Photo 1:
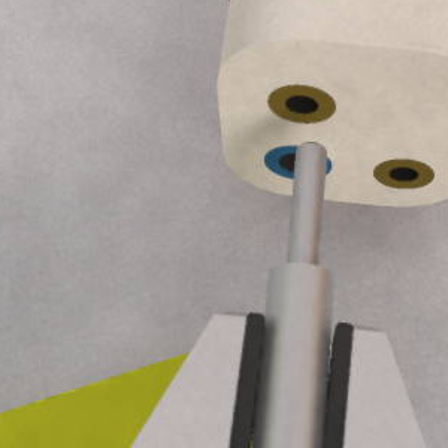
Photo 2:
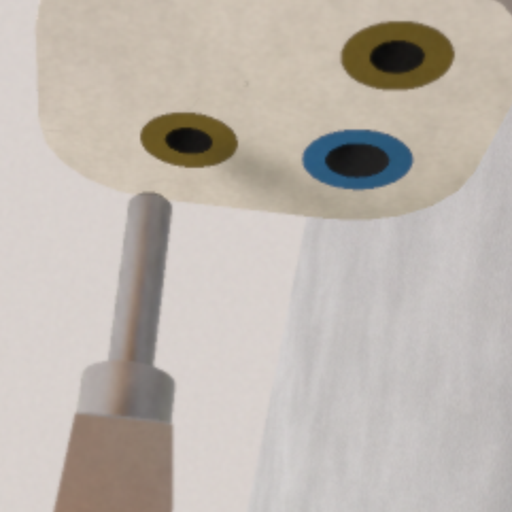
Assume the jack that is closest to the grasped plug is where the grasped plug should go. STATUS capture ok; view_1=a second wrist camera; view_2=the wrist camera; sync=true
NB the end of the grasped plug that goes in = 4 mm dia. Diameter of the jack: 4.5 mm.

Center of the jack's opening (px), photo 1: (301, 104)
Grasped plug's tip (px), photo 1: (312, 147)
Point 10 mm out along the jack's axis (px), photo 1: (294, 170)
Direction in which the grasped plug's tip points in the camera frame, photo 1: [0.07, -0.93, 0.36]
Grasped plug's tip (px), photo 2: (151, 200)
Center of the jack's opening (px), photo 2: (188, 140)
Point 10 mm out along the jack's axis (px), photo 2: (179, 233)
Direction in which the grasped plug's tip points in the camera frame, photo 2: [0.11, -0.92, 0.38]
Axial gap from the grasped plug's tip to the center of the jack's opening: 8 mm
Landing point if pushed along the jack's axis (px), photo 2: (159, 125)
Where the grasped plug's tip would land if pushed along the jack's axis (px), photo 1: (317, 94)
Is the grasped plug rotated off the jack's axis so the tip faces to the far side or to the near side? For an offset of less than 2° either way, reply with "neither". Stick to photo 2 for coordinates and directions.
neither
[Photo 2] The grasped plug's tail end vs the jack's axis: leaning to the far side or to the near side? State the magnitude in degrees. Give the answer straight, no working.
1.2° to the near side
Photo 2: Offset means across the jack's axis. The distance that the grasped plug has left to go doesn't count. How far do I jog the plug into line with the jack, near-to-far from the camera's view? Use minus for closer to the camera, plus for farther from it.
+2 mm
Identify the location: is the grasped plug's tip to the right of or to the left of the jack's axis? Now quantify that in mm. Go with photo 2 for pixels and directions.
3 mm left
